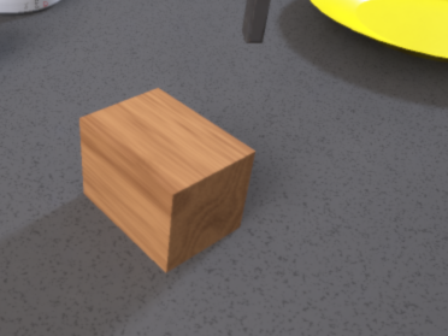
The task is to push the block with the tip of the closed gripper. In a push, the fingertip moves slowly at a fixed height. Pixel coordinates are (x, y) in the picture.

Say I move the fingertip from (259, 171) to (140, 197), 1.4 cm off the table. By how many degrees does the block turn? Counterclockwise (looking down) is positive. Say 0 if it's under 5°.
-45
